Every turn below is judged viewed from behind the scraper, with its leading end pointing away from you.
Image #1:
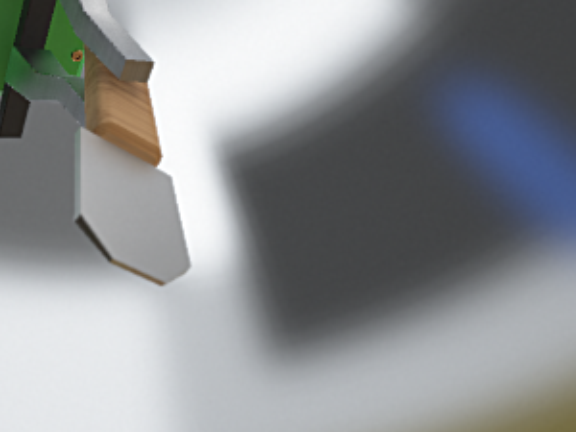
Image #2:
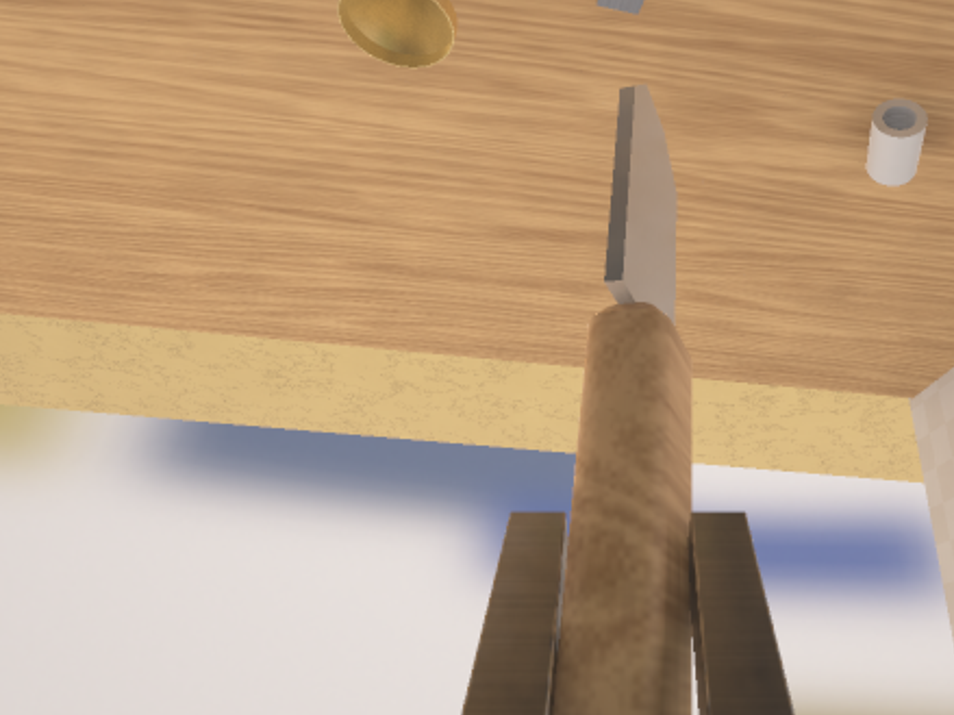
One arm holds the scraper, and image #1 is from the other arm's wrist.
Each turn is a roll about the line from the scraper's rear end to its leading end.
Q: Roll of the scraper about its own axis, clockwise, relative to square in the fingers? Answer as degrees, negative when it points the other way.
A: -16
